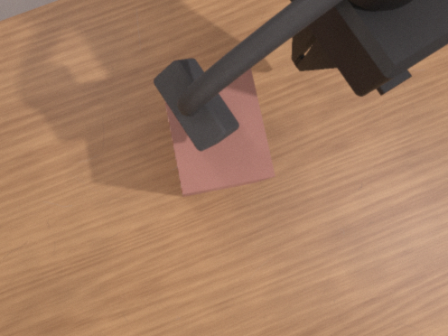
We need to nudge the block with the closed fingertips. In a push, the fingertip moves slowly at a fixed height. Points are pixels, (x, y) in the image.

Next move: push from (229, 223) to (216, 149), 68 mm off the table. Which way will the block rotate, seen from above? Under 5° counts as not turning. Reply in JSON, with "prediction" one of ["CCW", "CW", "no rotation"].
{"prediction": "no rotation"}
